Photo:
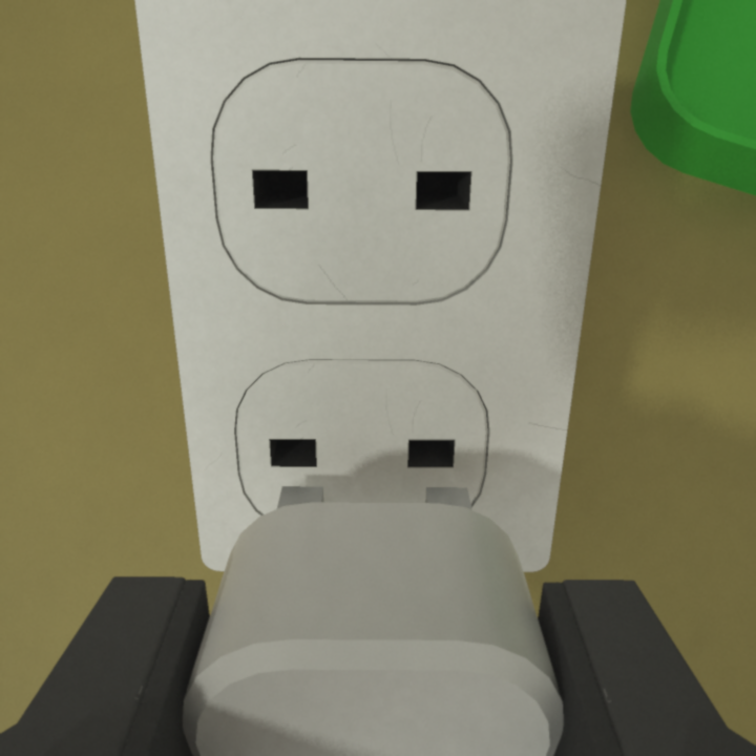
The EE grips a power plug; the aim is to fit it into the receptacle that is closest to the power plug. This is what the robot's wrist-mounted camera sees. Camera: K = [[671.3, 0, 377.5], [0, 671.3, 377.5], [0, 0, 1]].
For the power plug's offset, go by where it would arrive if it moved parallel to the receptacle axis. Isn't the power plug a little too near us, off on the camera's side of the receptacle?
No
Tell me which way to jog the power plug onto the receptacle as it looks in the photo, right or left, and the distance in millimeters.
Left, 2.0 millimeters
